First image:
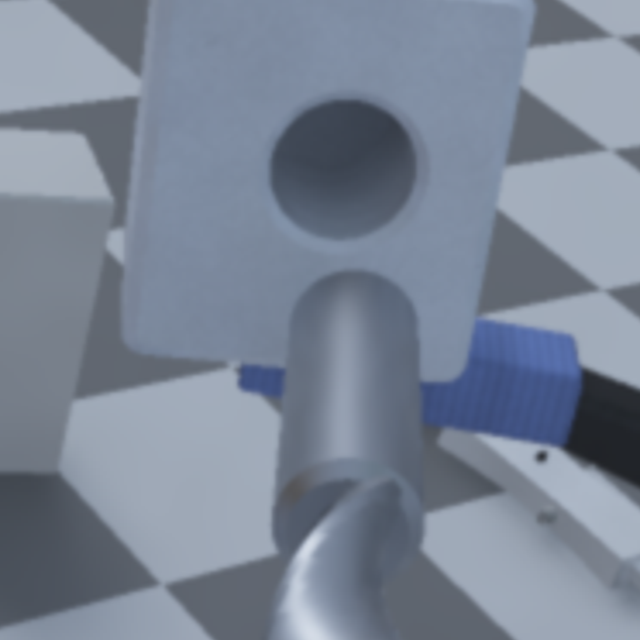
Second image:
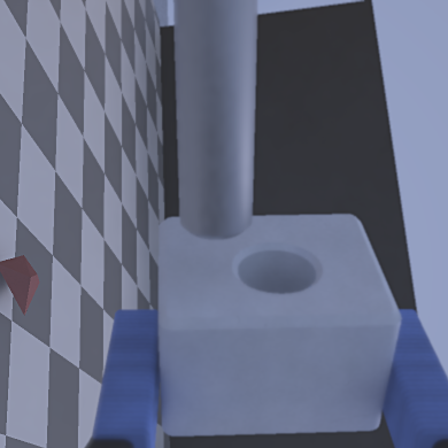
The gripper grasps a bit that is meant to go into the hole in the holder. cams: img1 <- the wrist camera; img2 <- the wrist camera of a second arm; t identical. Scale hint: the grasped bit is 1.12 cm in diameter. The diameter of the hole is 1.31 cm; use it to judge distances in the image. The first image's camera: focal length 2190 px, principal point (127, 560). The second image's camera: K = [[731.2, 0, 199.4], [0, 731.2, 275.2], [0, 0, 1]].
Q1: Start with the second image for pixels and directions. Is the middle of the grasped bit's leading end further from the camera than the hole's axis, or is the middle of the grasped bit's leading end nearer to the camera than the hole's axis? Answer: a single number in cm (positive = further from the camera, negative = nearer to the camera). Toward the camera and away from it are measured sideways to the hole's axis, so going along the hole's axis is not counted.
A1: -0.30
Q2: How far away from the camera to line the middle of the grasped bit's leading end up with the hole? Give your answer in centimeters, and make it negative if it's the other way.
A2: +0.30
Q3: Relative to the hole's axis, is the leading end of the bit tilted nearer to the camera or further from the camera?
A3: nearer
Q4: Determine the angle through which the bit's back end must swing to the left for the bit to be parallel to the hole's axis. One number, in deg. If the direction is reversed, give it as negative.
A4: -1
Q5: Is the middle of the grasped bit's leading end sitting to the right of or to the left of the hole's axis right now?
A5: left
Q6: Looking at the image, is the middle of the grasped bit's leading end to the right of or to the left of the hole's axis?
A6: left
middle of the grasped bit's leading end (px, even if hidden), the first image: (353, 325)
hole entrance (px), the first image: (343, 174)
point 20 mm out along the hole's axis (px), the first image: (363, 258)
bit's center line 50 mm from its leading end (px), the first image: (345, 620)
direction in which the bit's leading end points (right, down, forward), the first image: [0.10, -0.49, 0.86]
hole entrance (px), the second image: (277, 266)
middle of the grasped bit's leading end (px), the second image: (216, 226)
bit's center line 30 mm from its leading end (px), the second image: (215, 28)
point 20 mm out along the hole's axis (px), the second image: (285, 157)
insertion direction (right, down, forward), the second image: [0.00, 0.82, 0.58]
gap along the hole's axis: 0.90 cm
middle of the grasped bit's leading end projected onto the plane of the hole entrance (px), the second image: (215, 273)
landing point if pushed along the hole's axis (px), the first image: (345, 285)
